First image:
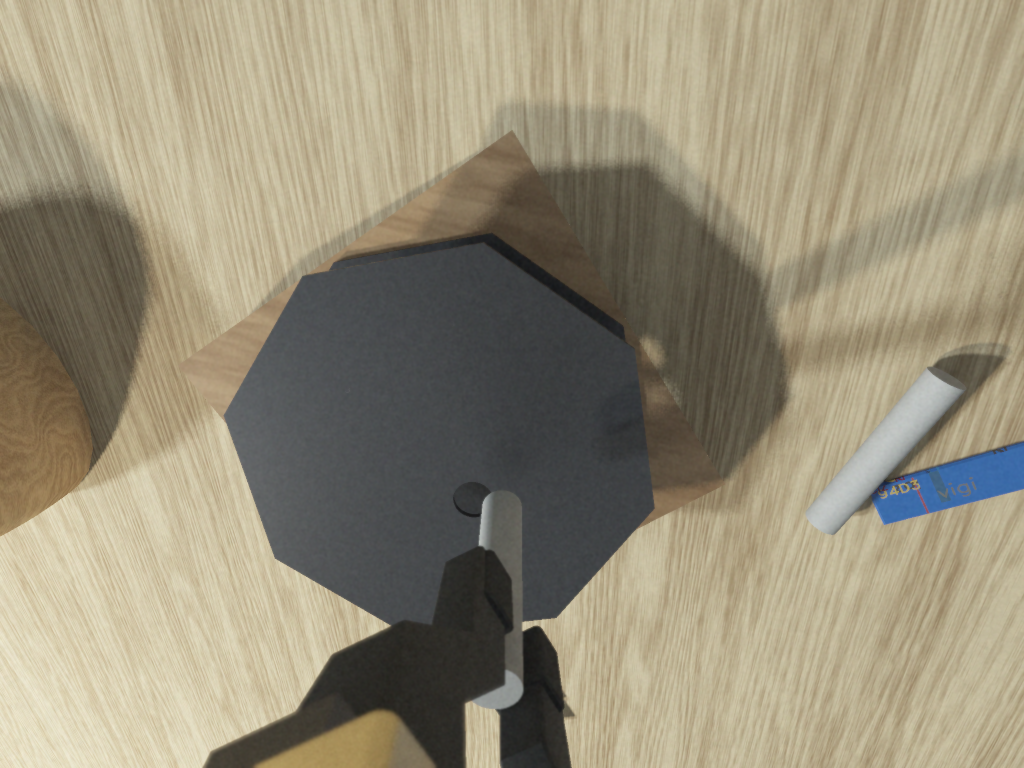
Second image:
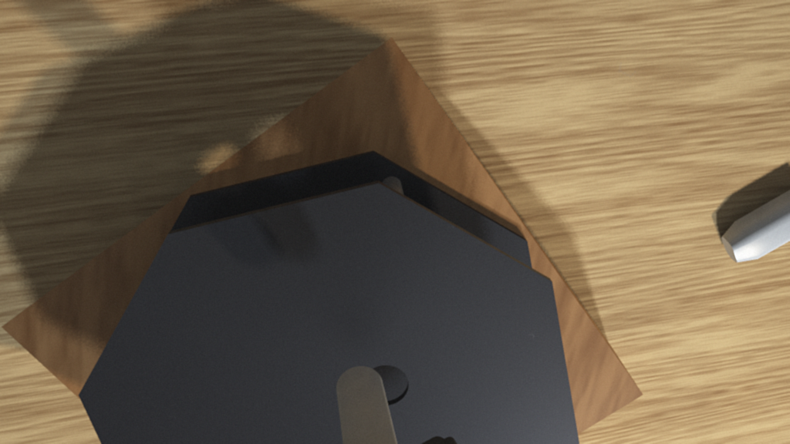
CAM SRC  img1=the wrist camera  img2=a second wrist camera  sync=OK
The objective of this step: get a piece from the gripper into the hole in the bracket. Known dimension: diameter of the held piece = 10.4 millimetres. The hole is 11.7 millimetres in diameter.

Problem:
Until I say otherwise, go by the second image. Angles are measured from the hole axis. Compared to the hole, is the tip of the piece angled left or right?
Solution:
Left.
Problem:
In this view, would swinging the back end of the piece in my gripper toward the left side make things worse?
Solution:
No
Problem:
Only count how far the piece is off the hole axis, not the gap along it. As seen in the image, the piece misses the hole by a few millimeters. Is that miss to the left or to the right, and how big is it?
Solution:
To the left, 5.9 mm
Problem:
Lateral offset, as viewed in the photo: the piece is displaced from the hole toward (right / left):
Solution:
Left
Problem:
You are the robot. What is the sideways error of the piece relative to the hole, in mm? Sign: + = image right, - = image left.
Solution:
-5.9 mm
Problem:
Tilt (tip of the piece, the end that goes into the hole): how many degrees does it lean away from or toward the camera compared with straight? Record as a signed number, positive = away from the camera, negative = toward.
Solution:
2°
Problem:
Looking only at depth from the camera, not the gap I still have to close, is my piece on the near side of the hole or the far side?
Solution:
It's on the near side.
